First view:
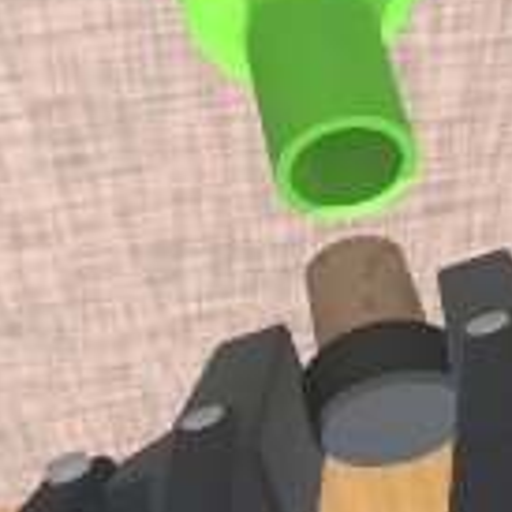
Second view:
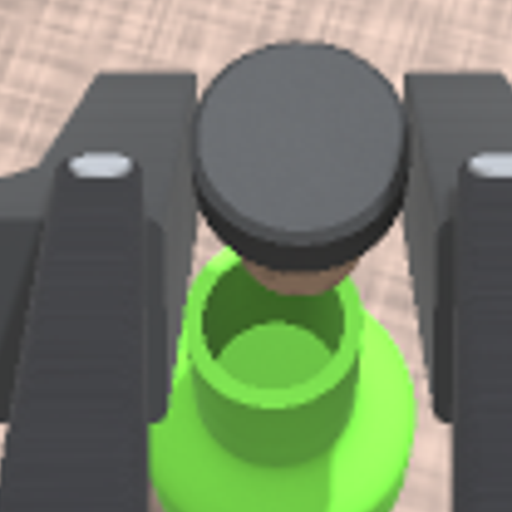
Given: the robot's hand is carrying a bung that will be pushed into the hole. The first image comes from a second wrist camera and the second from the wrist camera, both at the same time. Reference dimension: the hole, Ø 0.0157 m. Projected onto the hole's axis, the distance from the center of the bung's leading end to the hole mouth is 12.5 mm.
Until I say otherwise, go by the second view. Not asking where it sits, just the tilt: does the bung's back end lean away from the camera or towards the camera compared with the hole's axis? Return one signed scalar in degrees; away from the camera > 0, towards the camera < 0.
0.0
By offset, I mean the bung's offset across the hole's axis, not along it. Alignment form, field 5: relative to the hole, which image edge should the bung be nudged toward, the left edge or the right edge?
Left edge
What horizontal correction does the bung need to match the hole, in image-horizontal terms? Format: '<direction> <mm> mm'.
left 3.1 mm
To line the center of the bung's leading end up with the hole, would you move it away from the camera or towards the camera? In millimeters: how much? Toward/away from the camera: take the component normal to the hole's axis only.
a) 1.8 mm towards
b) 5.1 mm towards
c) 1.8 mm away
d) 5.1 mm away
b
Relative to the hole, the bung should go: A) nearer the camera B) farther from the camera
A
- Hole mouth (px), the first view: (346, 168)
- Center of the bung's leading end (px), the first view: (354, 268)
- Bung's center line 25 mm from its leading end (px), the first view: (395, 424)
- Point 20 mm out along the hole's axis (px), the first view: (377, 283)
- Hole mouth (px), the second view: (273, 320)
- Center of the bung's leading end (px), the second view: (300, 235)
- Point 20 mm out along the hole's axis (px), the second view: (270, 256)
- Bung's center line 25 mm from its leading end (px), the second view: (300, 137)
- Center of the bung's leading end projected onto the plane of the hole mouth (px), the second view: (300, 275)
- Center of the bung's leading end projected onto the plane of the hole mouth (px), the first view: (336, 198)
